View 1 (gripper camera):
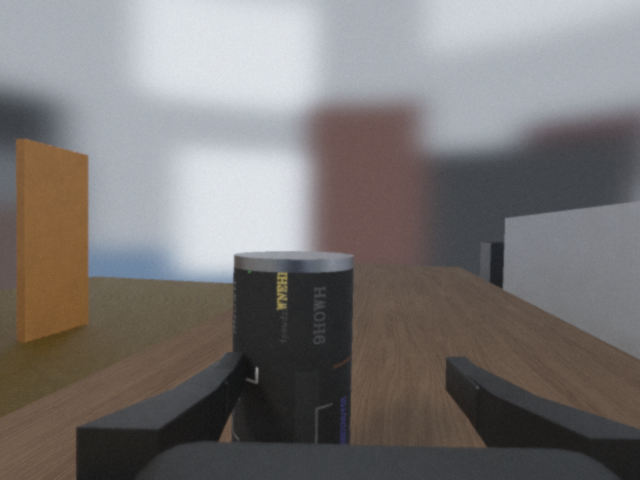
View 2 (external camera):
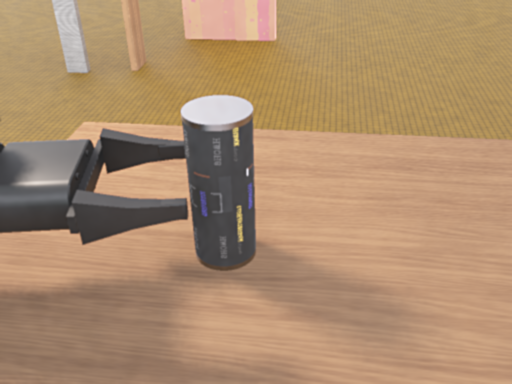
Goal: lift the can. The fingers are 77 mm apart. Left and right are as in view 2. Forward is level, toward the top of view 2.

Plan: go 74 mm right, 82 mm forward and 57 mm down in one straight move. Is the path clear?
No.
